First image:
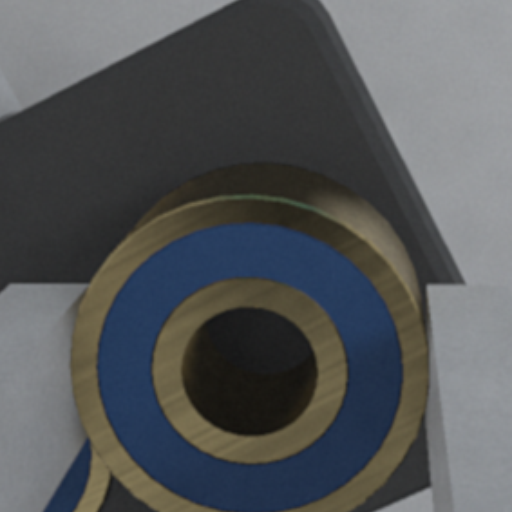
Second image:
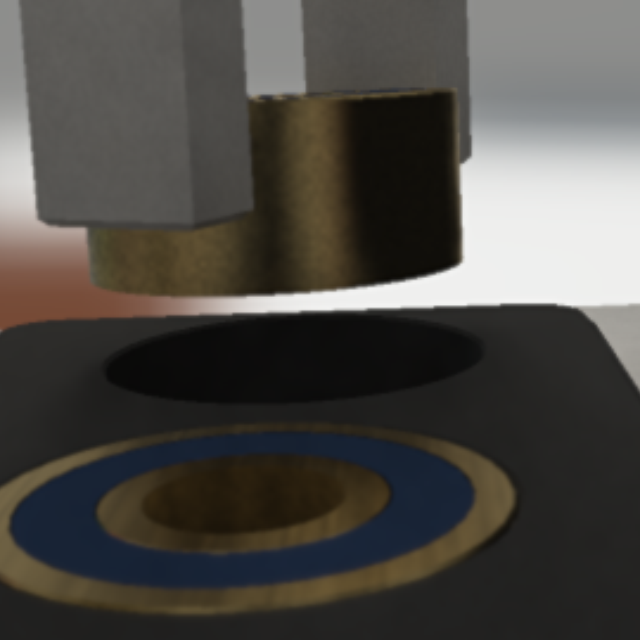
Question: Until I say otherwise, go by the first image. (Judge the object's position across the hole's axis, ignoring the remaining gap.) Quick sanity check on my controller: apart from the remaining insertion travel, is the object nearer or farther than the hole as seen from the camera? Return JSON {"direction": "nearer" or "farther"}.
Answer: {"direction": "nearer"}
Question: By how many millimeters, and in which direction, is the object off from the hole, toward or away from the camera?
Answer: 2.6 mm toward the camera
